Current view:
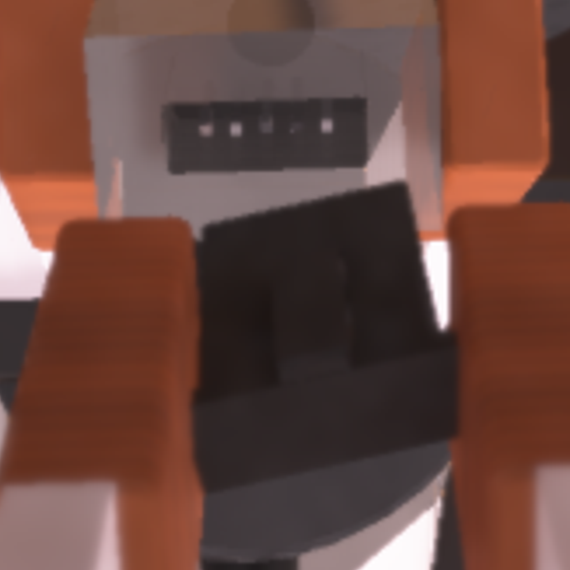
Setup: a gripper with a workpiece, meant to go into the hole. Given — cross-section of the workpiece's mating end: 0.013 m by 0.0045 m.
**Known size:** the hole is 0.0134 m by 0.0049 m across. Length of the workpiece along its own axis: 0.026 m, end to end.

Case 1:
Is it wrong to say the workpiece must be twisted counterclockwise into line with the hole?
Yes

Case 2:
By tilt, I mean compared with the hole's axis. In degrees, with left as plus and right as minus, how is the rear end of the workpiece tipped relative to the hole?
-2°

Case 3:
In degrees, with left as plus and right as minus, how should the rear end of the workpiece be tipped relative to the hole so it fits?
+2°

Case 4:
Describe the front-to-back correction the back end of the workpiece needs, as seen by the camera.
Leaning away from the camera

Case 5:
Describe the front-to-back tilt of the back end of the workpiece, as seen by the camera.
Leaning toward the camera

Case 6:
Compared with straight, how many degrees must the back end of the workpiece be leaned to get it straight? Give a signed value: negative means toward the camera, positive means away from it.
+2°

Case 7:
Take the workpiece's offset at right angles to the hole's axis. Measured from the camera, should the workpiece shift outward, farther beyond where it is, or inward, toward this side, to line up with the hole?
Inward

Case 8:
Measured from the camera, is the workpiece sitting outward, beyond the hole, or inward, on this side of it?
Outward

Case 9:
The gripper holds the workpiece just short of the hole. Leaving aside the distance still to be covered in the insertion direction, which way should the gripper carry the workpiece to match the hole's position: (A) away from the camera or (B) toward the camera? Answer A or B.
B

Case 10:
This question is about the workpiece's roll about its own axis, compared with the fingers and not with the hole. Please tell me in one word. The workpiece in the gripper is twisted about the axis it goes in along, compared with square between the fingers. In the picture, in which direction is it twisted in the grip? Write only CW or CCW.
CCW

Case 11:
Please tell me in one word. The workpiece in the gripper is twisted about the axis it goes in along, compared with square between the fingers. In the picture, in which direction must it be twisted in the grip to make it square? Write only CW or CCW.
CW

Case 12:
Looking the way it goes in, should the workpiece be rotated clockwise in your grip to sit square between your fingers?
Yes

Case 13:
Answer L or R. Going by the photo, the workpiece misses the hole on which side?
R
